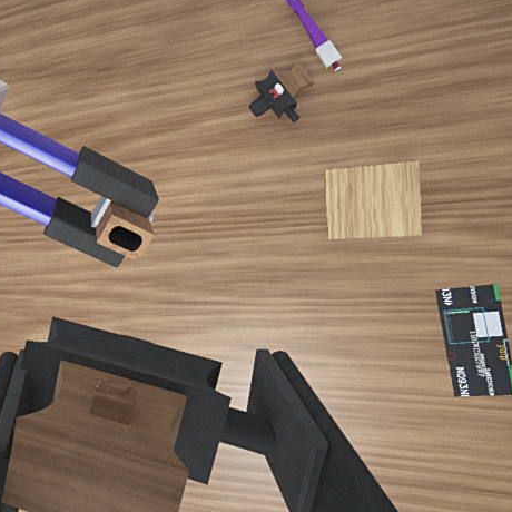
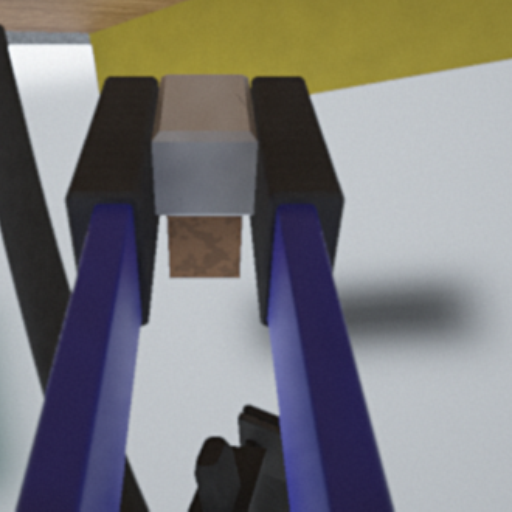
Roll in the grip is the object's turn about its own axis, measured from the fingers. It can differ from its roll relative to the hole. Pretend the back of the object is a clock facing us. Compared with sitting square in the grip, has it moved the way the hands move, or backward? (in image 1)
It has moved the way the hands move, 12°.
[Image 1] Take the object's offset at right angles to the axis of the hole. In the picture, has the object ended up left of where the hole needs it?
Yes
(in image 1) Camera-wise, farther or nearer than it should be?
Nearer
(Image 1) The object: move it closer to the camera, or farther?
Farther
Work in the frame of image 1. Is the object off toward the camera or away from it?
toward
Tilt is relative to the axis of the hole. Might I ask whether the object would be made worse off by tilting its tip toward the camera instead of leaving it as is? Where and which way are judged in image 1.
No
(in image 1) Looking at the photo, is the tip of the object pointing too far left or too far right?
It's pointing too far right.
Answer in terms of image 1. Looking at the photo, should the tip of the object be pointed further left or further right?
It should be pointed further left.
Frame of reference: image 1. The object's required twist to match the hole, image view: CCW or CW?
CW
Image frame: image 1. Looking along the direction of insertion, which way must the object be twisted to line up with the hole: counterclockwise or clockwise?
clockwise
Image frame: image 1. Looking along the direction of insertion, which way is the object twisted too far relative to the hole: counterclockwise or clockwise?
counterclockwise
